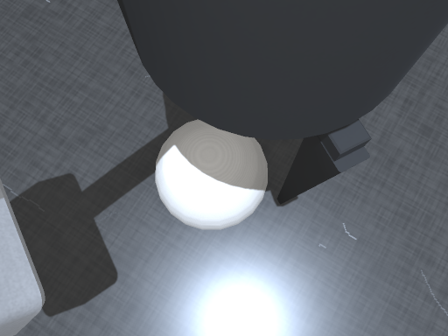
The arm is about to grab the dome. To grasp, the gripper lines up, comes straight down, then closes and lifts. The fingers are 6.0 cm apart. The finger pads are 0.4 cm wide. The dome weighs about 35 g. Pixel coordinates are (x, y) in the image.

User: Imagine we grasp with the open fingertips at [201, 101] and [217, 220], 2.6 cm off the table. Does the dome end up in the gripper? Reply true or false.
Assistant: false
